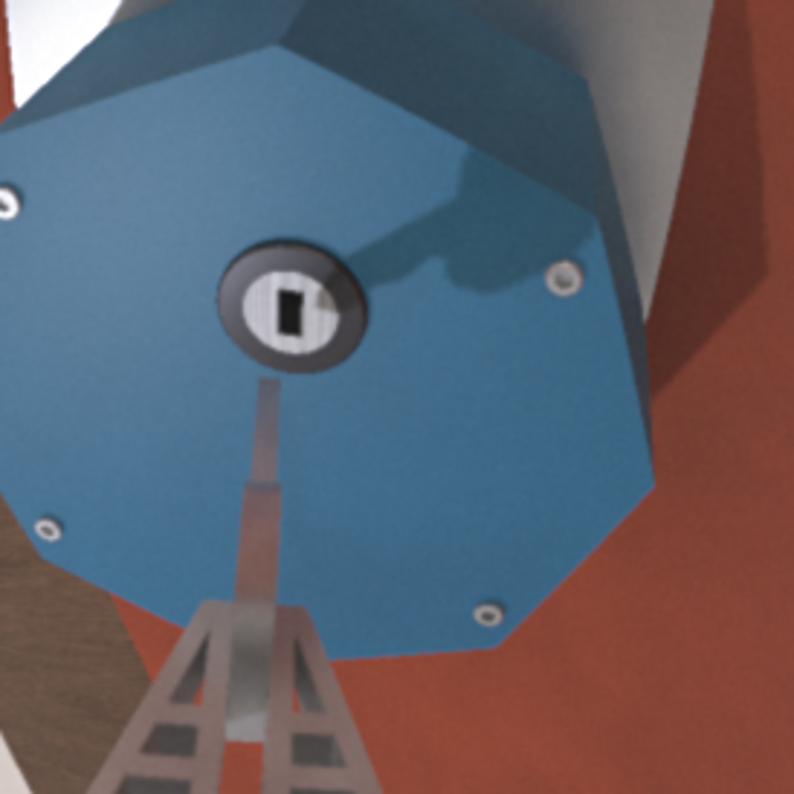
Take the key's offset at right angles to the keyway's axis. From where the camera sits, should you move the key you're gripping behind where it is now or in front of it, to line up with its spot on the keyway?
In front
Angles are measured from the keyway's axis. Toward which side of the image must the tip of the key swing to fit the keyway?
Right
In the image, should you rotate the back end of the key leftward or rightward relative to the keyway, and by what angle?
Leftward, 11°
